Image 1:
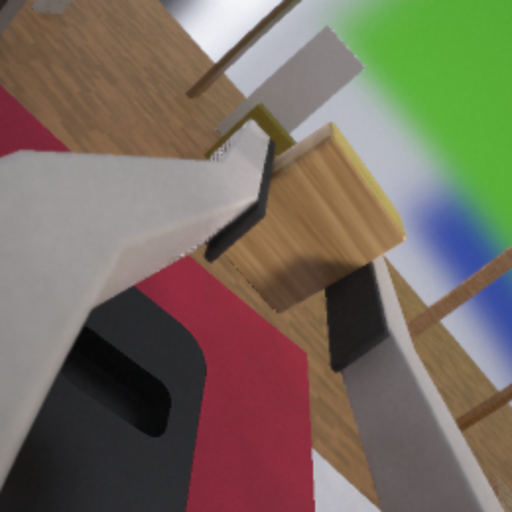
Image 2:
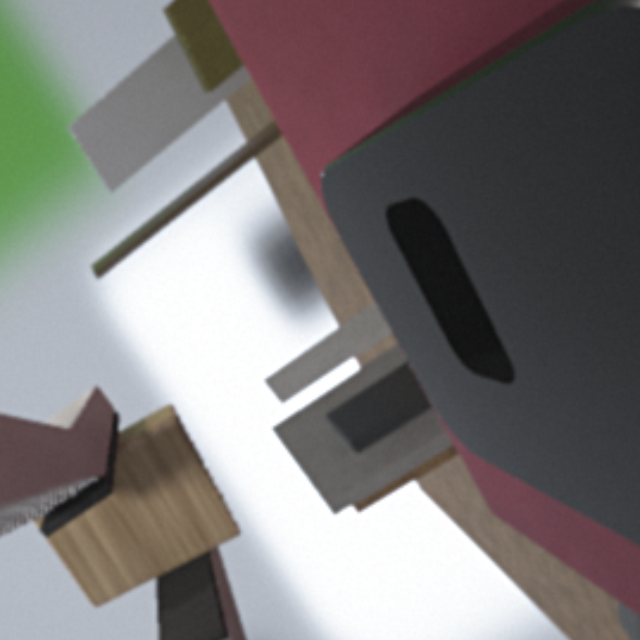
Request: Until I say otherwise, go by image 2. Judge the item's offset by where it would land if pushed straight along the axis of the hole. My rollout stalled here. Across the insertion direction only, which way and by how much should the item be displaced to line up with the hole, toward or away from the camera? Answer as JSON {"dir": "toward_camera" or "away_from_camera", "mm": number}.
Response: {"dir": "toward_camera", "mm": 2}
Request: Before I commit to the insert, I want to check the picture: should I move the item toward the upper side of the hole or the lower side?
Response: Move it toward the upper side in the picture.
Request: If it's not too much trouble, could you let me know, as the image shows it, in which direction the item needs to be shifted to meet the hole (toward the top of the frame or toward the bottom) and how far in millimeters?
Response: Toward the top of the frame, 1 mm
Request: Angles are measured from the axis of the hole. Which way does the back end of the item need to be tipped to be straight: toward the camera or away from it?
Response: The back end needs to be tipped away from the camera.
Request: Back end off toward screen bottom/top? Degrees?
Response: Toward screen top, 6°
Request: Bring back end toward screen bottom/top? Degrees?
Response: Toward screen bottom, 6°
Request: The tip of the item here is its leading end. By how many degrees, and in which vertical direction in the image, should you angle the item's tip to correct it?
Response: 6° up
